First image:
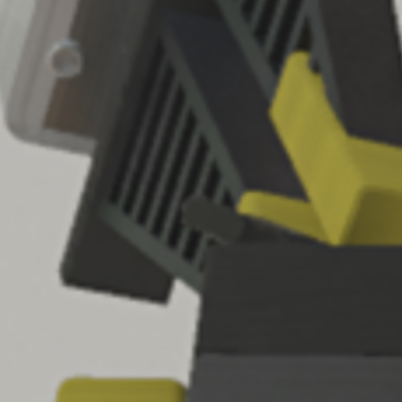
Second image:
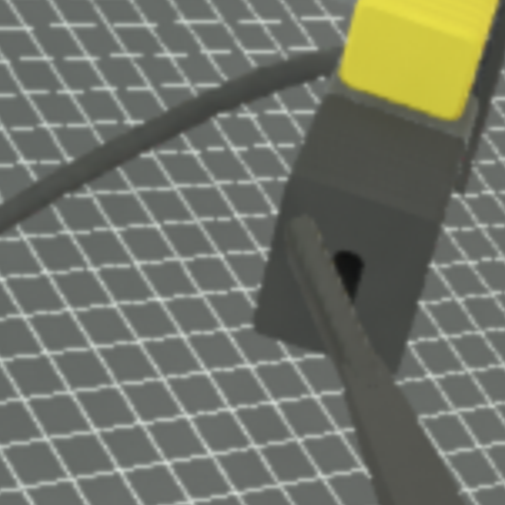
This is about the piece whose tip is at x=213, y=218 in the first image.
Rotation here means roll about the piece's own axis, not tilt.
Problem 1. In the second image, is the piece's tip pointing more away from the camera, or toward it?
away
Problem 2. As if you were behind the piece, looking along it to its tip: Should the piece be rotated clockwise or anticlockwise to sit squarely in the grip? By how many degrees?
anticlockwise, 3 degrees
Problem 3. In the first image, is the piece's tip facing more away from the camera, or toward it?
toward
